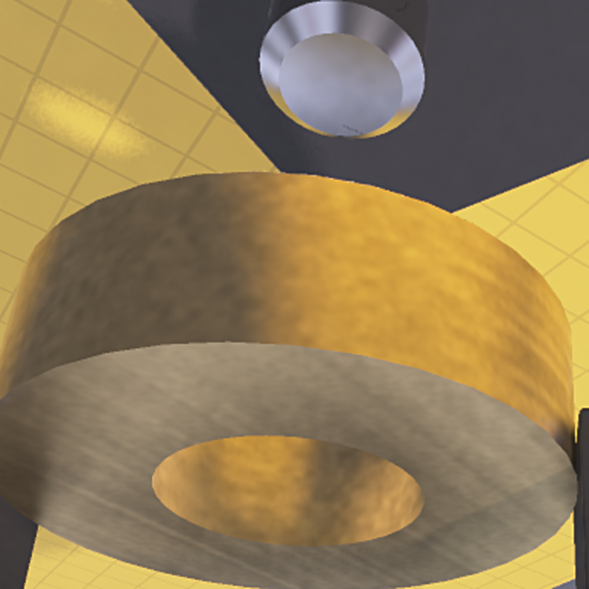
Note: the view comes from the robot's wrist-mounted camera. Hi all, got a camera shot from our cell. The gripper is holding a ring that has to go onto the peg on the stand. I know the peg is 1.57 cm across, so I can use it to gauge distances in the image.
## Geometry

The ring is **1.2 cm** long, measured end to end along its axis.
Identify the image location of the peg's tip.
(341, 86)
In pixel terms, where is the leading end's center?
(306, 349)
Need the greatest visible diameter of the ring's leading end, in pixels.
553
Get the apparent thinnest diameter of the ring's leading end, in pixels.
291
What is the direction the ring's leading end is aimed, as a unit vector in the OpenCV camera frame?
[-0.01, -0.87, 0.49]
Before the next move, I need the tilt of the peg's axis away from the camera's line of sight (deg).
37
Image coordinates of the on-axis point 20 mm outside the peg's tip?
(321, 234)
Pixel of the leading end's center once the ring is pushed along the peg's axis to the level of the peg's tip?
(341, 89)
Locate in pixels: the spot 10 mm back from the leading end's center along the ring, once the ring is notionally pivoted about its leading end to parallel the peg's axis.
(292, 457)
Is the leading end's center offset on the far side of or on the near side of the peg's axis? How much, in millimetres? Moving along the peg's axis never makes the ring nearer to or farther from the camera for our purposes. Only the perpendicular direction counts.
0.2 mm to the far side
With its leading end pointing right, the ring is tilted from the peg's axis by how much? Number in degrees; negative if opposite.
-1
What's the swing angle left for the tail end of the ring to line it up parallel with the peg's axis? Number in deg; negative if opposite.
1
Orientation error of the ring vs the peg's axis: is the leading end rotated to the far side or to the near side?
Near side
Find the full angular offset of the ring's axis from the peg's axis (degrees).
7
